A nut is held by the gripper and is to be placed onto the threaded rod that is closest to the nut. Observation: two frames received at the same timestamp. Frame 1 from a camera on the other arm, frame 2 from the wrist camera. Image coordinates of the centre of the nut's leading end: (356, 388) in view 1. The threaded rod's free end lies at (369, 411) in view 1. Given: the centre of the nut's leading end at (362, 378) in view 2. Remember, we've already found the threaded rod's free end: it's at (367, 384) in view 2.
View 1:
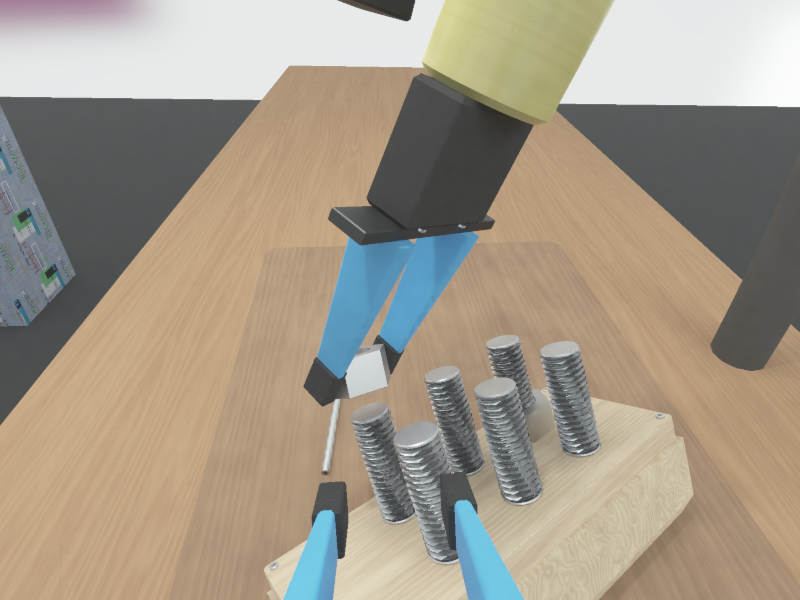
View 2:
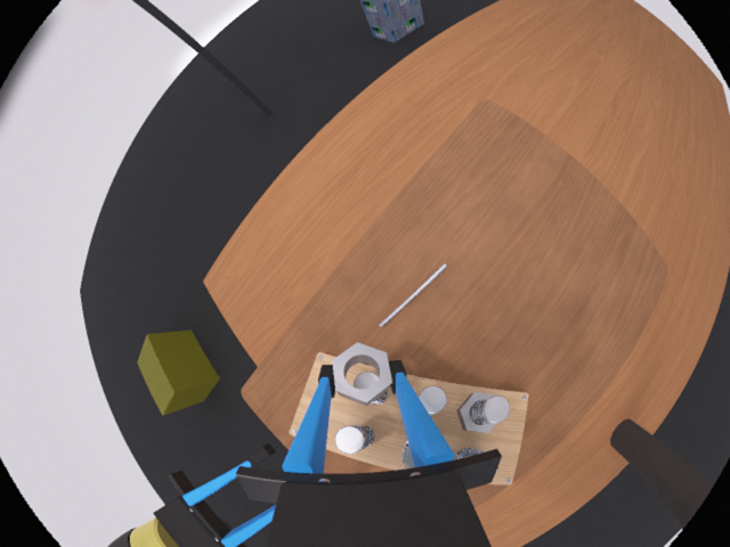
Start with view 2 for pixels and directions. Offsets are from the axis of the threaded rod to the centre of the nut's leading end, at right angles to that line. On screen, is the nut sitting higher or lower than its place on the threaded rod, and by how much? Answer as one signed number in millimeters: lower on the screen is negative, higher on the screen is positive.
+2.8 mm
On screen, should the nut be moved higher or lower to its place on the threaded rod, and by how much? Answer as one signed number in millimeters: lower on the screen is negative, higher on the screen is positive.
-2.8 mm
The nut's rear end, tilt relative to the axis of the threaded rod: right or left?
right
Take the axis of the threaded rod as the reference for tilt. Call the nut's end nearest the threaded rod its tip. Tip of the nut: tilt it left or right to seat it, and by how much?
Right by 9°
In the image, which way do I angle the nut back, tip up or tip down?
Tip up
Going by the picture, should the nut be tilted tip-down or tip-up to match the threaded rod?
tip-up
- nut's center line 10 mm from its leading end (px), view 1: (352, 371)
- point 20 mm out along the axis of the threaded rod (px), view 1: (358, 379)
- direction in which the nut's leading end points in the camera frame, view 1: [0.21, 0.98, 0.05]
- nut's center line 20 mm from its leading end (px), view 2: (361, 371)
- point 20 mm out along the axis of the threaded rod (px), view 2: (363, 380)
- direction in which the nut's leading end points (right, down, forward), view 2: [0.01, 0.60, 0.80]
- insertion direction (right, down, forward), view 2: [0.16, 0.56, 0.82]
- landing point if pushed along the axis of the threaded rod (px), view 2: (365, 381)
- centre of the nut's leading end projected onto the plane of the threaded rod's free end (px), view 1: (364, 412)
